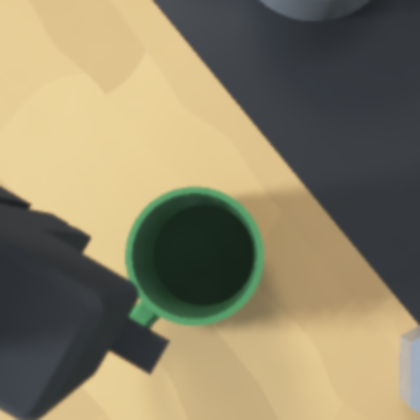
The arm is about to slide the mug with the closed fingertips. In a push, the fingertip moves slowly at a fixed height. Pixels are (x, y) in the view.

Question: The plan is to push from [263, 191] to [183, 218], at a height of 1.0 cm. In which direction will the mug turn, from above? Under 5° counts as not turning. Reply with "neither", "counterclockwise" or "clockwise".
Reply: counterclockwise
